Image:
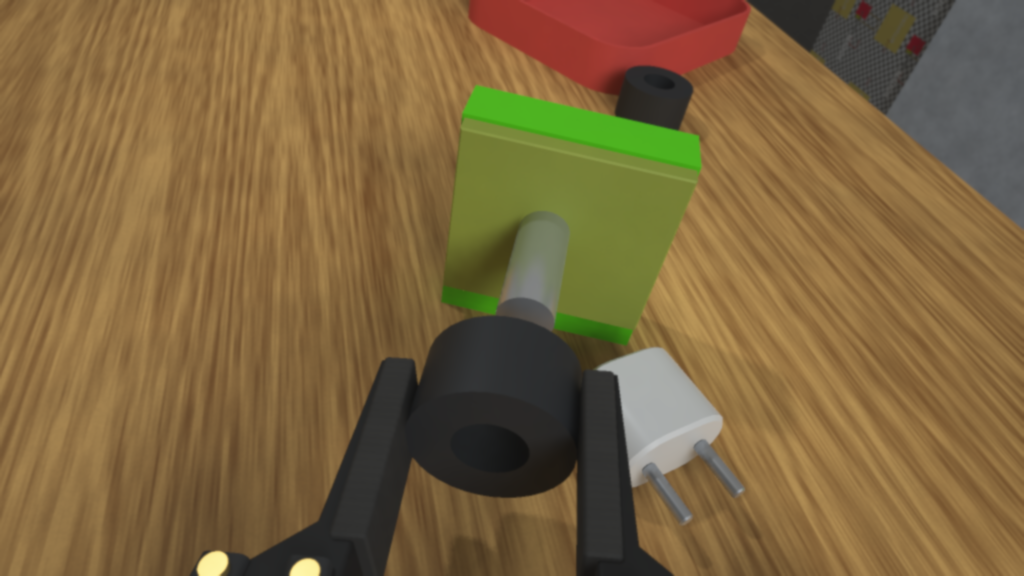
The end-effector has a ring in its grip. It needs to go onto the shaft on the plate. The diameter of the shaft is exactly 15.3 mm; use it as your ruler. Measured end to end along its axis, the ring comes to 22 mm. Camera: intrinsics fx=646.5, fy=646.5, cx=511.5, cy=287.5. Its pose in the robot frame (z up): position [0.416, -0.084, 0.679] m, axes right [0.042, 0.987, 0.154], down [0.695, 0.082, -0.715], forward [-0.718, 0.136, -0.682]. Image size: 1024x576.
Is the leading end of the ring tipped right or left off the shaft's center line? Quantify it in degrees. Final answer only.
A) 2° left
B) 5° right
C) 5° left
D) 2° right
A
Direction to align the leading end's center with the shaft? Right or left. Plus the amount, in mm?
right, 2.0 mm
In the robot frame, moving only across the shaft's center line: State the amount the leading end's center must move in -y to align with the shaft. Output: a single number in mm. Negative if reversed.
-2.0
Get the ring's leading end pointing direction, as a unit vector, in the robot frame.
[-0.98, 0.18, -0.03]
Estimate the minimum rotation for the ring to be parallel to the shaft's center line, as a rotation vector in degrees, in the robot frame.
[0, 2, -2]
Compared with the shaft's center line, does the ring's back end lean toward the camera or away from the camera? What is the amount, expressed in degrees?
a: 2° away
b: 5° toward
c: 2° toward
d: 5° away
c
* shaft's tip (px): [524, 319]
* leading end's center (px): [504, 371]
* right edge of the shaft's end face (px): [553, 326]
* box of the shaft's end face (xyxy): [495, 297, 554, 340]
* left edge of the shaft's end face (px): [495, 312]
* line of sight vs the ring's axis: 49°
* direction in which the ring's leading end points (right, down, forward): [0.13, -0.65, 0.75]
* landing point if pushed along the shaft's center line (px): [516, 318]
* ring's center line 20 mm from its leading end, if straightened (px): [487, 443]
